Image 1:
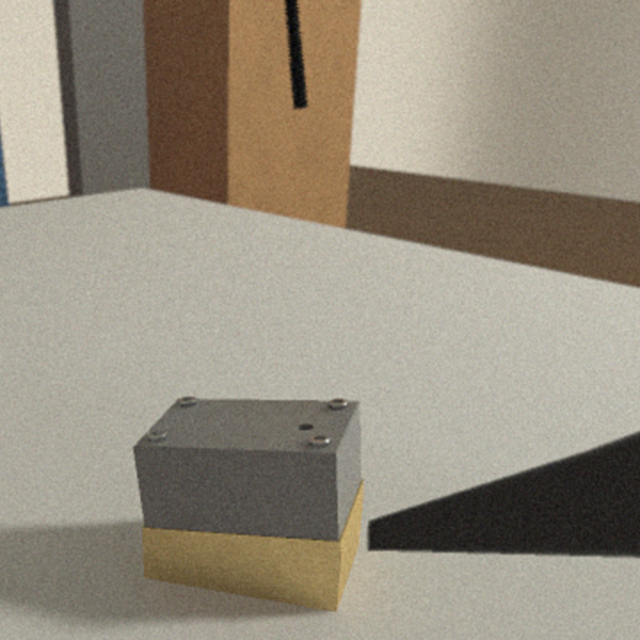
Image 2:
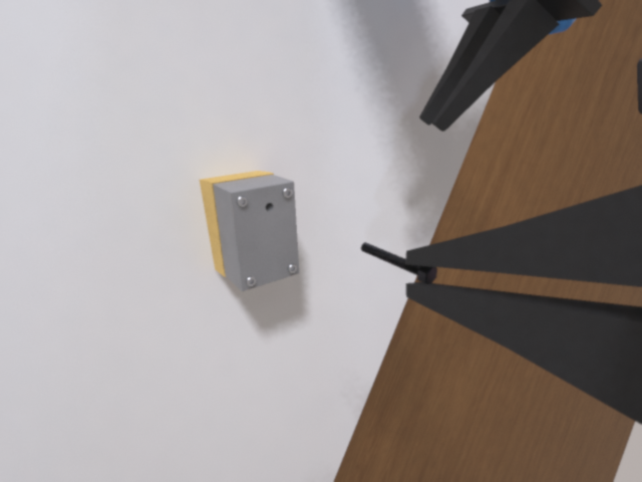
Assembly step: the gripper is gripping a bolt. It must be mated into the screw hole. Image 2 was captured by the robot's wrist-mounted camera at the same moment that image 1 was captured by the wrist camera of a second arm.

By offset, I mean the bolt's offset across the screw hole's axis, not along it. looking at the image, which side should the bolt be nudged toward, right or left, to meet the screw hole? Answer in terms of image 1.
left
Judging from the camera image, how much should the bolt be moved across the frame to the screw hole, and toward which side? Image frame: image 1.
2 mm toward the left
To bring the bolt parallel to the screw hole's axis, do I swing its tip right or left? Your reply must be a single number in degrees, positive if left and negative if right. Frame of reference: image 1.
3
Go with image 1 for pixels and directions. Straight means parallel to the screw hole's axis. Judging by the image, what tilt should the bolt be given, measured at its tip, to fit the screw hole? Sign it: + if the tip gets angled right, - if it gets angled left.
-3°
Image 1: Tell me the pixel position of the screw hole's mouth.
[305, 427]
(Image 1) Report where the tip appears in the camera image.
[300, 107]
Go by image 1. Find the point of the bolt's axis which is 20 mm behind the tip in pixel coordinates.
[291, 9]
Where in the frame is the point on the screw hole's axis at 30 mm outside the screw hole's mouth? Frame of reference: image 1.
[300, 321]
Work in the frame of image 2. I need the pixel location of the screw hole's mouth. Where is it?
[269, 207]
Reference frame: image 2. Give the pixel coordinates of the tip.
[363, 246]
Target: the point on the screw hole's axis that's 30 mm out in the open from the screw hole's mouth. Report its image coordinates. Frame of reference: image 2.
[297, 220]
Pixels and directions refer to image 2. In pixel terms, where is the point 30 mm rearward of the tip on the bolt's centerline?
[428, 274]
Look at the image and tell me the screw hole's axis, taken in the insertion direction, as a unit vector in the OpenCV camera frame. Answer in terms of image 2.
[-0.56, -0.27, 0.78]
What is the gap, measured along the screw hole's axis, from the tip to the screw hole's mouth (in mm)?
81 mm
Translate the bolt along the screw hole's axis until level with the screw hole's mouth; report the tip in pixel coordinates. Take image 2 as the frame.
[269, 203]
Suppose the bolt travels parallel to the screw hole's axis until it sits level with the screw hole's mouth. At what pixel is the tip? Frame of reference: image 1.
[313, 427]
